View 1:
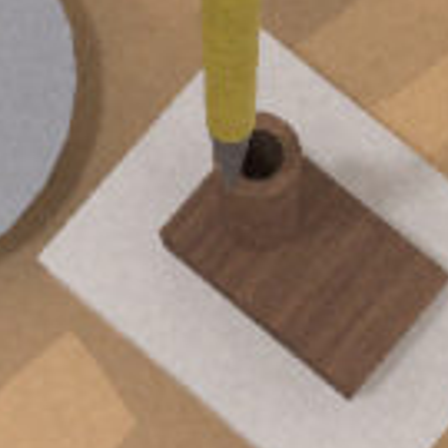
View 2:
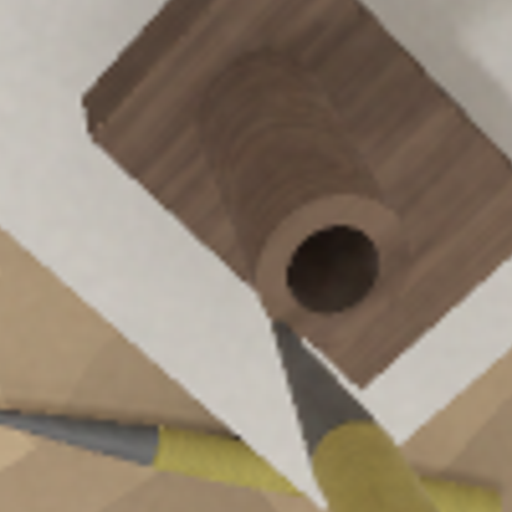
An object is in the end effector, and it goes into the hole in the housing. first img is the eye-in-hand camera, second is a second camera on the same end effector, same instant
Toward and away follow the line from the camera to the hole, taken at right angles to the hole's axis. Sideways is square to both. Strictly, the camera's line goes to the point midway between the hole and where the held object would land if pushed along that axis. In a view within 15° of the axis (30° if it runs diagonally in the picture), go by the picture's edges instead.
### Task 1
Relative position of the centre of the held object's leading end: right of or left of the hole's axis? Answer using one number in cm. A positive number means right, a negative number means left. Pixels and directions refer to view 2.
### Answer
-0.7

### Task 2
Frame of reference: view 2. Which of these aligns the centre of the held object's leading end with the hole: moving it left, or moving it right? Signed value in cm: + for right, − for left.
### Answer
0.7

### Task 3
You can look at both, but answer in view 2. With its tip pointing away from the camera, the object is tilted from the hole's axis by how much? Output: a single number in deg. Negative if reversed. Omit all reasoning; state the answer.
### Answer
2.6

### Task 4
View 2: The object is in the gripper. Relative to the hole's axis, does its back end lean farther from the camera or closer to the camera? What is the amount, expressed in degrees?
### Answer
2.6° closer

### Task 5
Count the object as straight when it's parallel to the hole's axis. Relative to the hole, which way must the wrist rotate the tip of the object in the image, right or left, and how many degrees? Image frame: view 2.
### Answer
Right, 3.2 degrees

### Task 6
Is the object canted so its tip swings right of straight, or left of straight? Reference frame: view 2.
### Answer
Left

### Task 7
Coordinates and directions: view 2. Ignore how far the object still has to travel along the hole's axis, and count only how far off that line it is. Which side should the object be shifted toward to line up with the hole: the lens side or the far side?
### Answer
the lens side

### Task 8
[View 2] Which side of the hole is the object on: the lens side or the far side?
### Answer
the far side
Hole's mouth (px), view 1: (257, 154)
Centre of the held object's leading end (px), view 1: (229, 187)
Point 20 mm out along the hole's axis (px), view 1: (256, 125)
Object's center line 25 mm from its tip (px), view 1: (230, 143)
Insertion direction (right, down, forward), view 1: [0.01, 0.15, 0.99]
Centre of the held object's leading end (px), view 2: (278, 326)
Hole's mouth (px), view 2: (333, 270)
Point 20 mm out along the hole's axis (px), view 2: (369, 347)
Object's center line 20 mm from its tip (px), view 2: (316, 393)
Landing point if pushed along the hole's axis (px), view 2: (278, 325)
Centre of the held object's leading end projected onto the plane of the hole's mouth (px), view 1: (230, 188)

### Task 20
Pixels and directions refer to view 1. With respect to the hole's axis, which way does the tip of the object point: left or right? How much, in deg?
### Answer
1.5° left

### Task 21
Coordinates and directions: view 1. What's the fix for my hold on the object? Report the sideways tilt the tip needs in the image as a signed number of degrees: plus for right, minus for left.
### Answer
1.5°
